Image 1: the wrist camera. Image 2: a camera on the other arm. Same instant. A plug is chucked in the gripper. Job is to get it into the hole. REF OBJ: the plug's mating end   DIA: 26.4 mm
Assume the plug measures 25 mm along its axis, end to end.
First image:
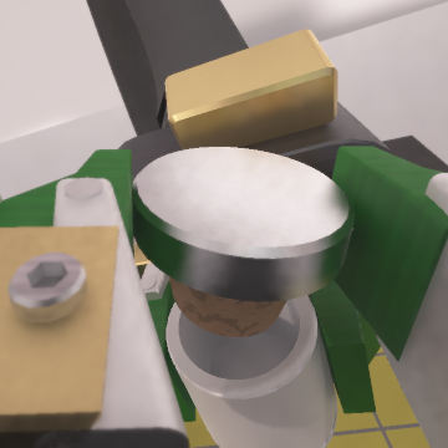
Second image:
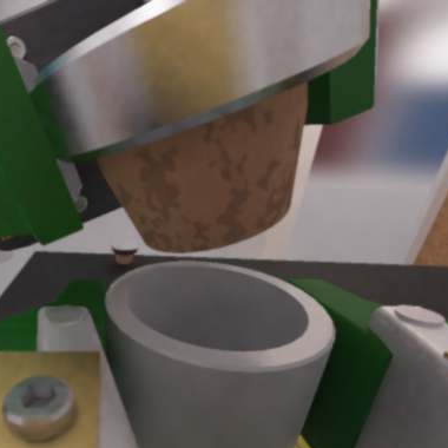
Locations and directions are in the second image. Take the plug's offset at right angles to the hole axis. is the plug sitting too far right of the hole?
no
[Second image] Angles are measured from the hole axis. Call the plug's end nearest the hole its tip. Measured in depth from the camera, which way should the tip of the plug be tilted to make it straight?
Toward the camera
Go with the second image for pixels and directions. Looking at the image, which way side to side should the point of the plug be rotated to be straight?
Left
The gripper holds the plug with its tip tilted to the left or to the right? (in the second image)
The tip is tilted to the right.
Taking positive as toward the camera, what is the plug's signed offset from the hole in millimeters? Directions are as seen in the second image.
-3.0 mm
